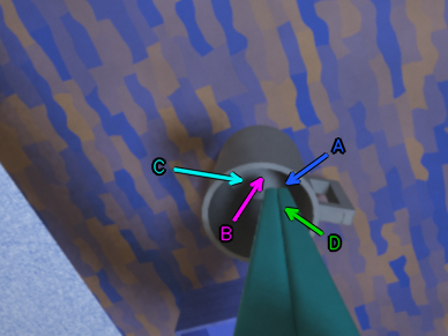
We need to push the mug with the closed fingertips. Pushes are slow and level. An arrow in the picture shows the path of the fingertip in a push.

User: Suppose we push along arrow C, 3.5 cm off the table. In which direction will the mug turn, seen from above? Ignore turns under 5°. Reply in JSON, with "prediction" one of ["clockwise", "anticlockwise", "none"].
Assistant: {"prediction": "none"}
